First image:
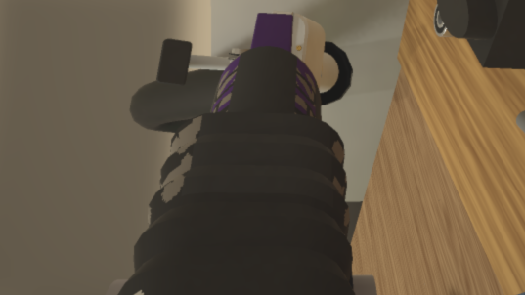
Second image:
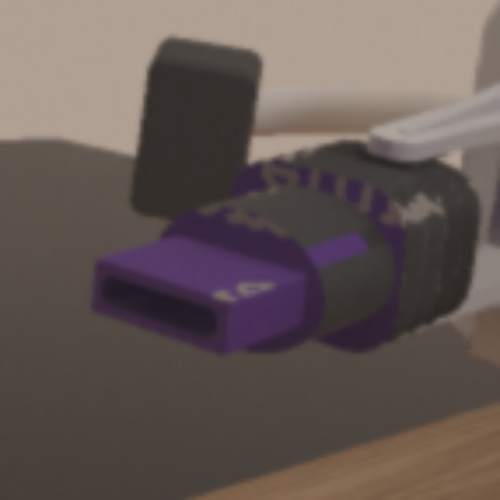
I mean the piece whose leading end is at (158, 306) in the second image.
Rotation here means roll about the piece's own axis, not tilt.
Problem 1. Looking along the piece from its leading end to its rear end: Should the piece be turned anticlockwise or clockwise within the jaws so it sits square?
Clockwise
